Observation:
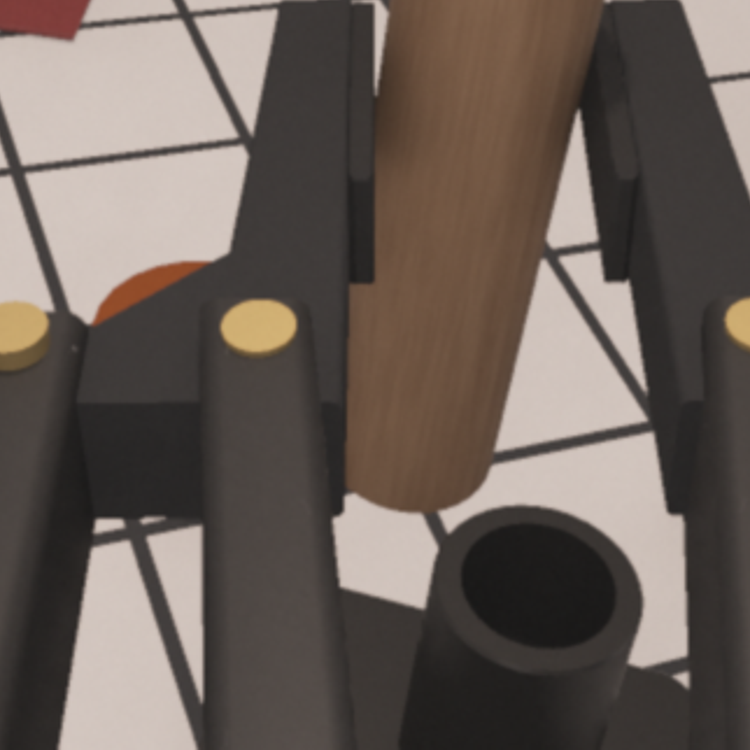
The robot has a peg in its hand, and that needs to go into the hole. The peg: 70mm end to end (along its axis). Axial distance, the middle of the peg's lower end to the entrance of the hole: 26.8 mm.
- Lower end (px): [408, 446]
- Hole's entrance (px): [538, 583]
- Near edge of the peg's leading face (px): [391, 510]
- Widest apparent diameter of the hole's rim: 159 px
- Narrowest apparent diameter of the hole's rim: 121 px
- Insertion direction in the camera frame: [-0.12, 0.78, 0.62]
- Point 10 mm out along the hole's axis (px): [554, 523]
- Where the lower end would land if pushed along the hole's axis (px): [377, 622]
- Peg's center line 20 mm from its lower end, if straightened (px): [435, 292]

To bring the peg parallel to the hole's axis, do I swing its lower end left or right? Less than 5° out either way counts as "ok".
ok

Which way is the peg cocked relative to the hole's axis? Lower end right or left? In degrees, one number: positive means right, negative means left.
-1

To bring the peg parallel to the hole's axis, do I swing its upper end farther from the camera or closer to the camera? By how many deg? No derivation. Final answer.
2° farther

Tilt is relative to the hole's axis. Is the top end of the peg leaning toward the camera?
Yes

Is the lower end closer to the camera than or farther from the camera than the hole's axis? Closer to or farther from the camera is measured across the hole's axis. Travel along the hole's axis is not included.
Closer

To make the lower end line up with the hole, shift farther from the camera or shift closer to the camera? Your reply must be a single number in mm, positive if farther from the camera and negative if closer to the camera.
10.1
